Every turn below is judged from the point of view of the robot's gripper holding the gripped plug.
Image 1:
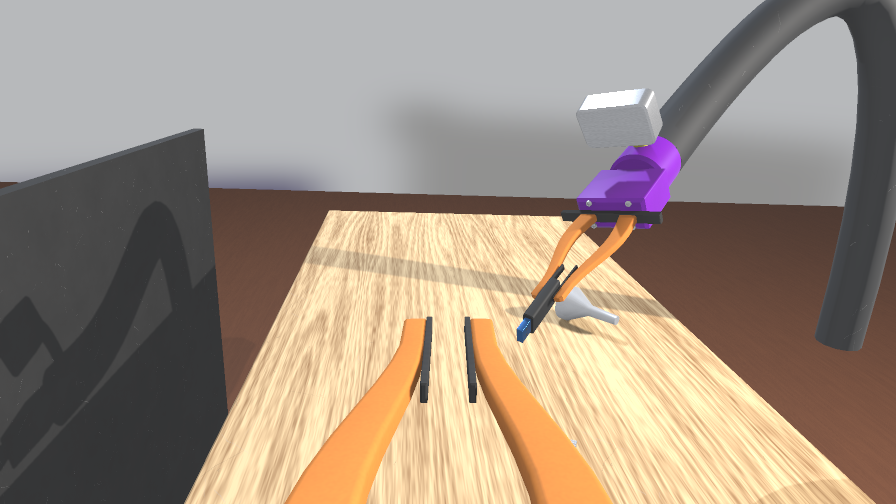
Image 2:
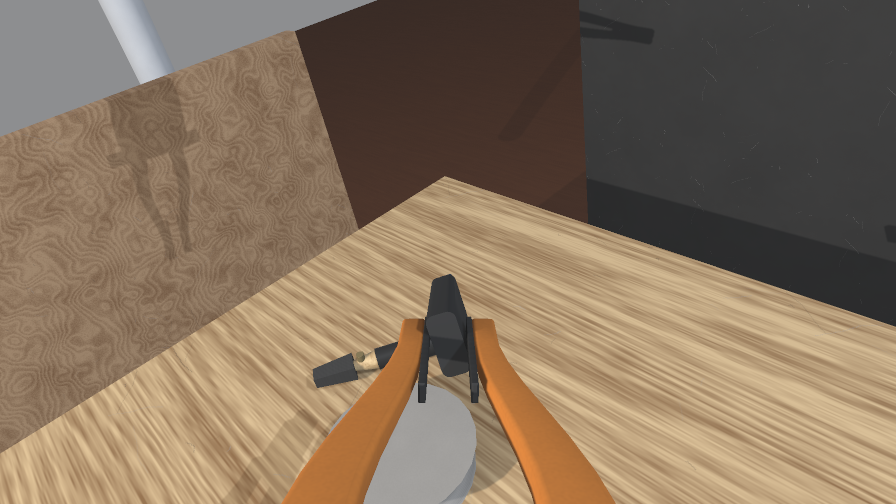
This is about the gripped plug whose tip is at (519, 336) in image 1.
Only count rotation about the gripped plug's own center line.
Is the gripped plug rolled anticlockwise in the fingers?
yes
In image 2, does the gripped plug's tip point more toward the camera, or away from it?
away
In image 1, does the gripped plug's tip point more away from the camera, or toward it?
toward
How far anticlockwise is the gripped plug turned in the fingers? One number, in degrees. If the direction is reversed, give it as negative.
18
